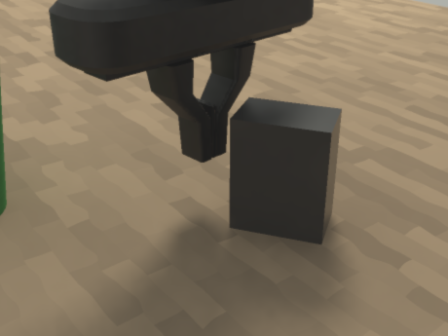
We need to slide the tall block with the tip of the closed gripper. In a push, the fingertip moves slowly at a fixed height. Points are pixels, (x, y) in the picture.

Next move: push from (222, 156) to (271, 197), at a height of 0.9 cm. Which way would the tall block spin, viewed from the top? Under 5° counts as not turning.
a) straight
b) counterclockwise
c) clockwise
b
